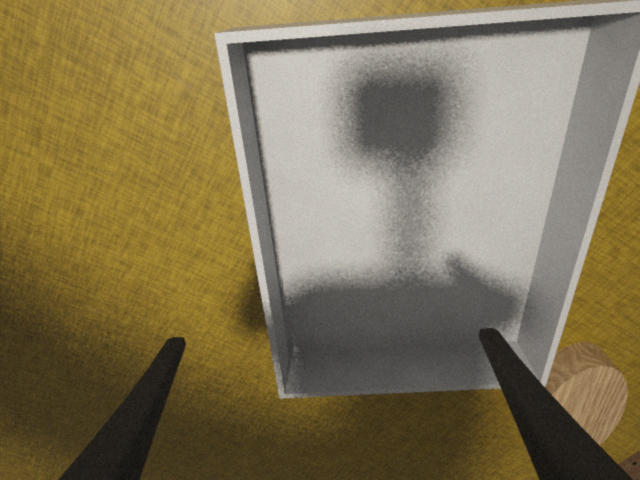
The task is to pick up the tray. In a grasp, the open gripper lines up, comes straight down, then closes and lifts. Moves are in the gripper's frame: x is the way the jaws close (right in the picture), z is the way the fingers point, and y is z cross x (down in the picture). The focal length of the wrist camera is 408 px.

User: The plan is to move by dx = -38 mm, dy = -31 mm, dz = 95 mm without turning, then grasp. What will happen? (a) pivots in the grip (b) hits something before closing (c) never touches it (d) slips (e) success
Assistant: e

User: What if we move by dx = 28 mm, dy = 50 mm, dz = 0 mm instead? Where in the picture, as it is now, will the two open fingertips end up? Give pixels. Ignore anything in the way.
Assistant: [278, 429] and [529, 423]
